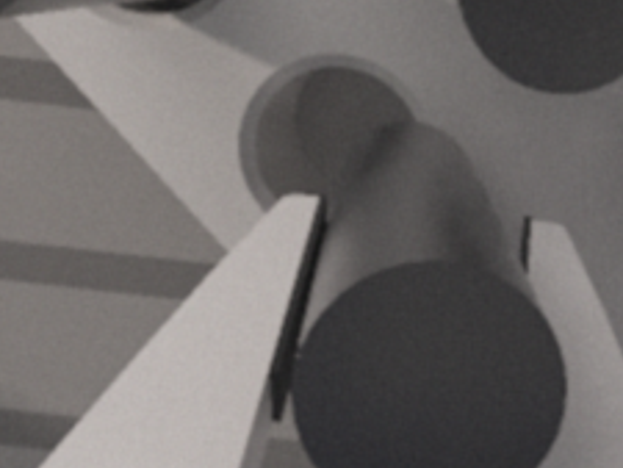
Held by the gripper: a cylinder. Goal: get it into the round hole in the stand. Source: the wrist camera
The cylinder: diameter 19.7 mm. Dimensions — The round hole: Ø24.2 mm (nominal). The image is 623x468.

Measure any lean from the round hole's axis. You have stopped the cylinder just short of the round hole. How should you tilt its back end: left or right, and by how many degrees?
Left, 6.6°
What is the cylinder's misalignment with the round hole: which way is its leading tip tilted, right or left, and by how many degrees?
Left, 6.6 degrees
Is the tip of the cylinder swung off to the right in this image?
No.
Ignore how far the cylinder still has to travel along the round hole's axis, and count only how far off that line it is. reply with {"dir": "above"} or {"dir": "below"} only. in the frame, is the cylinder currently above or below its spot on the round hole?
{"dir": "below"}
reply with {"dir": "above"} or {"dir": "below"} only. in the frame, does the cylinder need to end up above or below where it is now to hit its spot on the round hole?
{"dir": "above"}
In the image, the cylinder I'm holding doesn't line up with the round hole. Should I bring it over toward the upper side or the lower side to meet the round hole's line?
upper
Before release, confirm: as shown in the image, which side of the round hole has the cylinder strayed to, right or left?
Right
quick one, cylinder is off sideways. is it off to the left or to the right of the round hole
to the right
